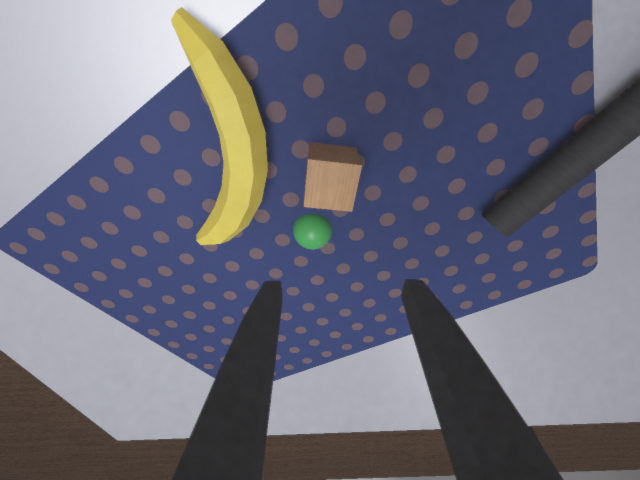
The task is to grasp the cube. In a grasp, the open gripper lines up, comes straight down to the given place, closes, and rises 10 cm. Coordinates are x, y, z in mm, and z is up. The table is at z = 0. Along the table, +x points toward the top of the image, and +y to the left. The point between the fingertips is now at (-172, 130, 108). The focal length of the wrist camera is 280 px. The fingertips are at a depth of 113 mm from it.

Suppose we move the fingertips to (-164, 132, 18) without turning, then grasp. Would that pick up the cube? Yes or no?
Yes

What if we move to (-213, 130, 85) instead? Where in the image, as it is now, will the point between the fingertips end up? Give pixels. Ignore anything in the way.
(335, 308)

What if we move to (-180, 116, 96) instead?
(370, 279)

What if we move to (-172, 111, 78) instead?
(377, 243)

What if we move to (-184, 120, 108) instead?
(365, 306)

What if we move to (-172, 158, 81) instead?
(279, 247)

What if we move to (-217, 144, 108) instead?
(310, 351)

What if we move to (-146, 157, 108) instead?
(269, 235)

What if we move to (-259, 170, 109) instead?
(267, 393)
